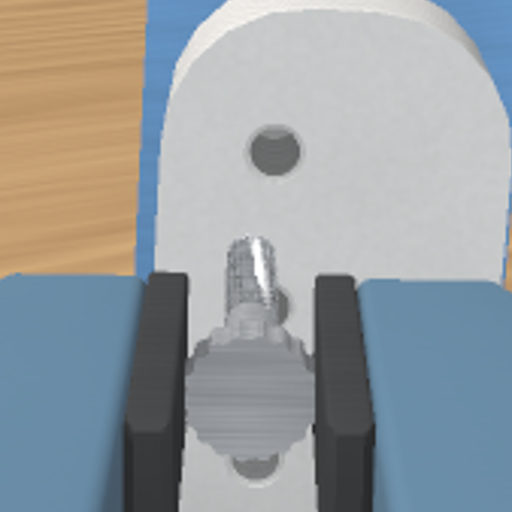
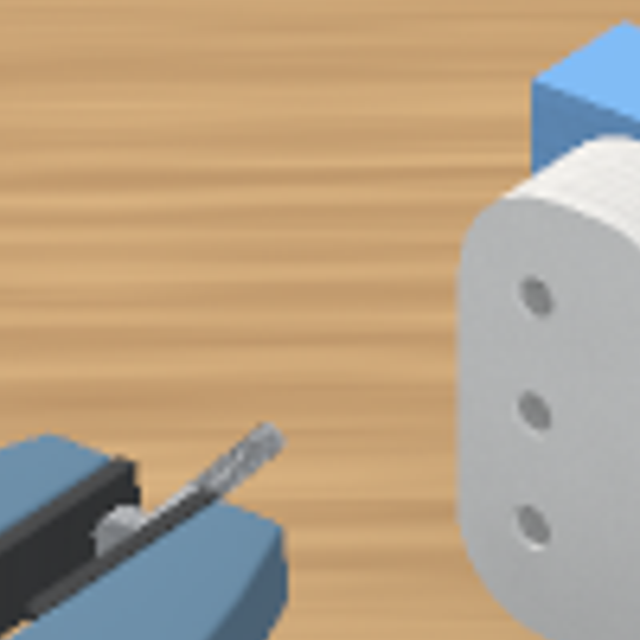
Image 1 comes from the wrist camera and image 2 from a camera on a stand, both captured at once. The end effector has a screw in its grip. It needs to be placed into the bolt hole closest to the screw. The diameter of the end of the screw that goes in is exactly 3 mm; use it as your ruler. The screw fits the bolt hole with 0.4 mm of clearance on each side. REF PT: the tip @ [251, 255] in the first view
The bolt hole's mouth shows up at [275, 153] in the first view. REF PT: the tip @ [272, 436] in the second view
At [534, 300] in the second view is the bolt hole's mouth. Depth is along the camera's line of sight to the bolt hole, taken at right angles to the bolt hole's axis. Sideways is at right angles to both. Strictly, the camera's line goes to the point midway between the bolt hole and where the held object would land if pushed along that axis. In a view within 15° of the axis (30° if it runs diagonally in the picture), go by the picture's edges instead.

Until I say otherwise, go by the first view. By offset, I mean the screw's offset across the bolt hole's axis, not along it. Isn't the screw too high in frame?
Yes

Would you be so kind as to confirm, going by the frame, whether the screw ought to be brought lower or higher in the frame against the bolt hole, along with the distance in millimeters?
Lower, 3 mm

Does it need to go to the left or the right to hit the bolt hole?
right

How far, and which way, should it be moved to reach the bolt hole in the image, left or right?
2 mm right

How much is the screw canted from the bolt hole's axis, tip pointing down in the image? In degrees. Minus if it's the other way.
-5
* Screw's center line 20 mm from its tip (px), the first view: [250, 399]
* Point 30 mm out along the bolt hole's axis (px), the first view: [277, 269]
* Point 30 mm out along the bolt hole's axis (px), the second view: [329, 440]
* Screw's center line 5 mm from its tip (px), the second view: [236, 465]
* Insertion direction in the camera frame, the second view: [0.59, -0.37, 0.72]
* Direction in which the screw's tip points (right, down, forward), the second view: [0.59, -0.45, 0.68]
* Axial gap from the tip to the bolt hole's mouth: 36 mm
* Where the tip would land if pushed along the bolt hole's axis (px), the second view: [519, 270]
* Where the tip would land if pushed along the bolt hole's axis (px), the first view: [253, 120]

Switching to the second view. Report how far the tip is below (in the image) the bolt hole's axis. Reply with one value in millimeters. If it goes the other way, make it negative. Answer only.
-3

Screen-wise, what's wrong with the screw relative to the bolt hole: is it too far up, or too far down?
It's too far up on the screen.
